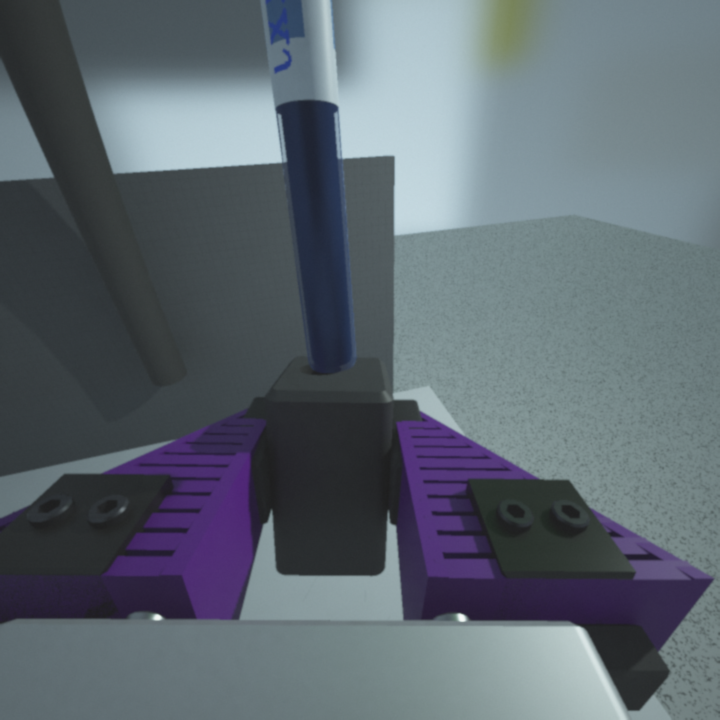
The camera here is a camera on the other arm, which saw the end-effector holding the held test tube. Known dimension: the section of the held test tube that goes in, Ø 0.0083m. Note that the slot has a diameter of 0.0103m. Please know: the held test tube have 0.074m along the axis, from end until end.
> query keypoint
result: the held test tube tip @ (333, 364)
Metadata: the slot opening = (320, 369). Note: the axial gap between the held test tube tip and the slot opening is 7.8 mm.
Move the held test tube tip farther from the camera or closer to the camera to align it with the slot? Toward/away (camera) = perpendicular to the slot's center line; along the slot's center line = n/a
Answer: Farther
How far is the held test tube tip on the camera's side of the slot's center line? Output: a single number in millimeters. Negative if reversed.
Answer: +24
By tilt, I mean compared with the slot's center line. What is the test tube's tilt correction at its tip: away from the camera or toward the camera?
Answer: The tip needs 7° toward the camera.
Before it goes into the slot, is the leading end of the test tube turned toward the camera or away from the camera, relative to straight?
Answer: away
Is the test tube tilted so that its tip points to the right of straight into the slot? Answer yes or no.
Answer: yes
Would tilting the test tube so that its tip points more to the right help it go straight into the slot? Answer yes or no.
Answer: no
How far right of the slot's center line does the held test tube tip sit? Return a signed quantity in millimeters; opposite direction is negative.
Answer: +3
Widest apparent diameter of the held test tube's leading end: 43 px
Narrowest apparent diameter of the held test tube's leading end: 16 px
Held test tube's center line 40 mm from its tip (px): (303, 74)
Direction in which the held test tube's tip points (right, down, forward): [0.05, 0.91, 0.41]
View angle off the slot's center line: 74 degrees
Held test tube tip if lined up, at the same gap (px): (319, 337)
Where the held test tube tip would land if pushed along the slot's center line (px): (333, 406)
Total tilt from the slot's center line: 8 degrees
